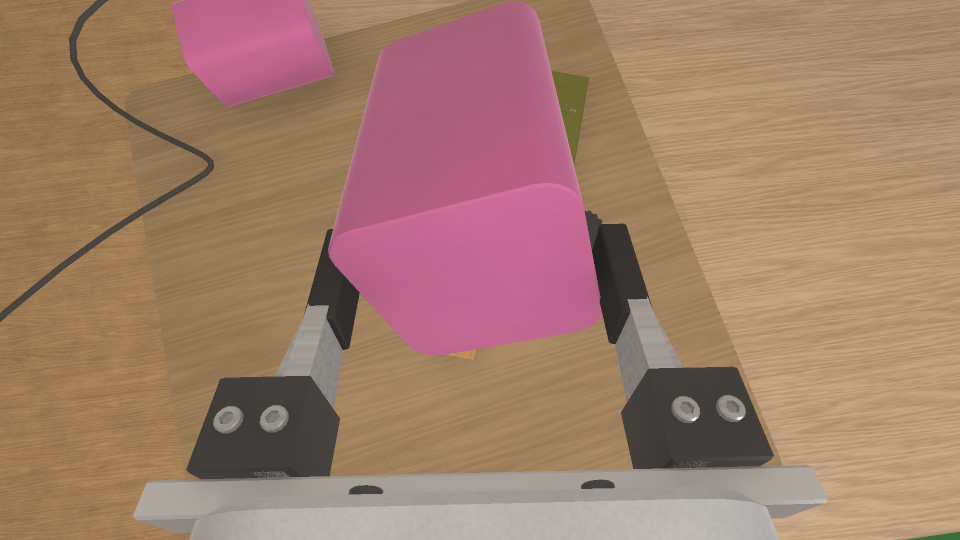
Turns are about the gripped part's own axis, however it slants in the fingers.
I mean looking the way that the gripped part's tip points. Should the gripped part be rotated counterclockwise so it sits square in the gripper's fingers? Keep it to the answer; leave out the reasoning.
No
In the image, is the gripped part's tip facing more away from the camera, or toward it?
Away
